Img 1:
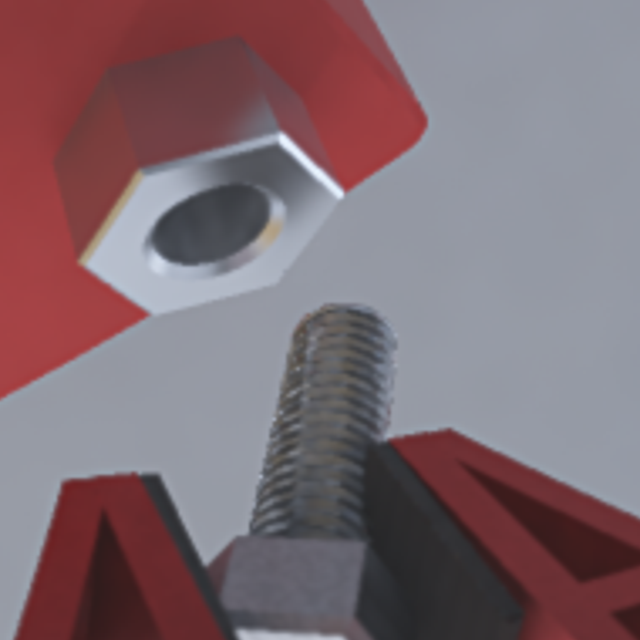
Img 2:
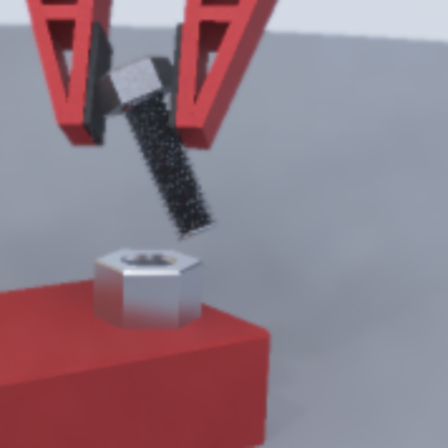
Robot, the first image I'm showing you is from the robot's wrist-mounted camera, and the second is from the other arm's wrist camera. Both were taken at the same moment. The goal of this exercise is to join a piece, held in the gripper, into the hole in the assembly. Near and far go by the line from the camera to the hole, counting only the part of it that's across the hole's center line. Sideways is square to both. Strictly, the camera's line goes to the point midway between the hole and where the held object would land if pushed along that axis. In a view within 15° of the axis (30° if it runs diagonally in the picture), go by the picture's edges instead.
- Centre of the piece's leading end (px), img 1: (344, 341)
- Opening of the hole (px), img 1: (214, 233)
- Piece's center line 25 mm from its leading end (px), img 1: (295, 610)
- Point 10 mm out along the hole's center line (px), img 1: (253, 346)
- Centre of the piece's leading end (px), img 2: (198, 233)
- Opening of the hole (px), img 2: (148, 260)
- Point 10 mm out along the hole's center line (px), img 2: (150, 204)
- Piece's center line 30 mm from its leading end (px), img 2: (130, 73)
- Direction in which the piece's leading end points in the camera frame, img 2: [0.39, 0.92, 0.07]
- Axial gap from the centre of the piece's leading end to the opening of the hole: 7 mm
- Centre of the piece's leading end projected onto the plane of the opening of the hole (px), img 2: (197, 271)
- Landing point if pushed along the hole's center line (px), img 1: (316, 271)
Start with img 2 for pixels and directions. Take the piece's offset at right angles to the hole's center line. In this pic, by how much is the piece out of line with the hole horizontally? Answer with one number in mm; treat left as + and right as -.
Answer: -8 mm
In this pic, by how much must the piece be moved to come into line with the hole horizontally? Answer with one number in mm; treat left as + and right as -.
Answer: +8 mm
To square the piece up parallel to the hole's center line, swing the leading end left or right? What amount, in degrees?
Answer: Left, 25°
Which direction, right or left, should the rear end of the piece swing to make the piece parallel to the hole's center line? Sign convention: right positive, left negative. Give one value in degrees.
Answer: 25
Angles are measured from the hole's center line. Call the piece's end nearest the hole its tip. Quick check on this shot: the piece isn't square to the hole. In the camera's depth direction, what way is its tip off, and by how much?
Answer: Toward the camera, 15°
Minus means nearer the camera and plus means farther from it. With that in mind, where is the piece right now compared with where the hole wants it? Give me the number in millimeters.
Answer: -7 mm
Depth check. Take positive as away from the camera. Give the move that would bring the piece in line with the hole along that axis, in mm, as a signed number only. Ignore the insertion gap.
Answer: +7
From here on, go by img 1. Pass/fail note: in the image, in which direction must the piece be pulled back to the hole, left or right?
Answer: Left
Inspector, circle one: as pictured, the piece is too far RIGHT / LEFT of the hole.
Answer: Right
